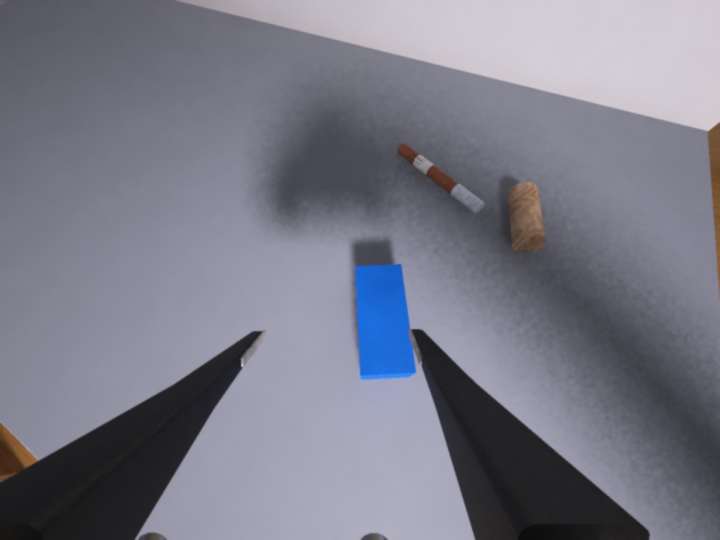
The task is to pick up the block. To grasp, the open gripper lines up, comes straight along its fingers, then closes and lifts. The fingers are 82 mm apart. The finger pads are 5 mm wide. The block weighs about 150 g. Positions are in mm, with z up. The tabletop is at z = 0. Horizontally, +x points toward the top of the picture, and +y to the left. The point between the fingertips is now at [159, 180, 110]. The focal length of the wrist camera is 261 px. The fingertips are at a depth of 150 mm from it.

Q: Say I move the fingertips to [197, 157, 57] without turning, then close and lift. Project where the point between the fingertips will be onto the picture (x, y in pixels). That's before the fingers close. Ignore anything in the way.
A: [374, 302]

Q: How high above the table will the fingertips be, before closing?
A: 57 mm

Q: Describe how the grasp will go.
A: The fingers miss it, and close on air.
